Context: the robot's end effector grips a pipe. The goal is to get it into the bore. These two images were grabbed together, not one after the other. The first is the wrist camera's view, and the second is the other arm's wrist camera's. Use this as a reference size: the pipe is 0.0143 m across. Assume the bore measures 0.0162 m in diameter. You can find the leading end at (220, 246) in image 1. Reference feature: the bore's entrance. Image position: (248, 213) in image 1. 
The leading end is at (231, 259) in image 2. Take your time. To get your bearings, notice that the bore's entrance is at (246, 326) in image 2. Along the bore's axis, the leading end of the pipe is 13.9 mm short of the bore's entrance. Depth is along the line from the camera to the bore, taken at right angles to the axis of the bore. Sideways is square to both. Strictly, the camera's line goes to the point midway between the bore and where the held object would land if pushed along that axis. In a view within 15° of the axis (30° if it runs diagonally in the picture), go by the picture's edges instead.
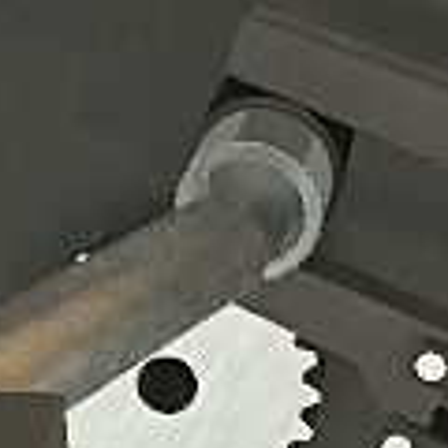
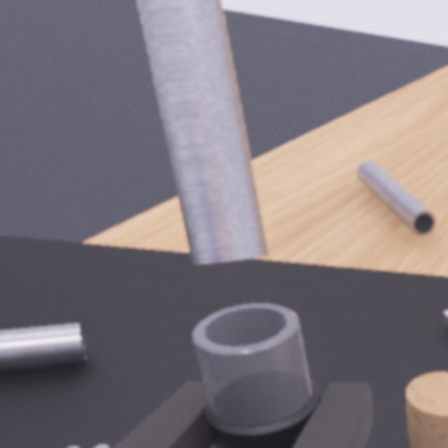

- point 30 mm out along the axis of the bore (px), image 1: (218, 289)
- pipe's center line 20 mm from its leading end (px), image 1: (140, 293)
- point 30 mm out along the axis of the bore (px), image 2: (212, 182)
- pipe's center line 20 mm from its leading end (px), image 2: (210, 154)
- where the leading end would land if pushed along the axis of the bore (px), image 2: (245, 321)
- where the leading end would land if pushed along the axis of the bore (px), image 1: (234, 213)
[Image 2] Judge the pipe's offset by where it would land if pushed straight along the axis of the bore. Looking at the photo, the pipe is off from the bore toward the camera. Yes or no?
No
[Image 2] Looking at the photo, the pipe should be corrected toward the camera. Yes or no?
Yes
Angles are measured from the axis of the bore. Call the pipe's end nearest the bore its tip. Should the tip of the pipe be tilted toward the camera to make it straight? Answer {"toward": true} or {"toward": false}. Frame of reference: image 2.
{"toward": false}
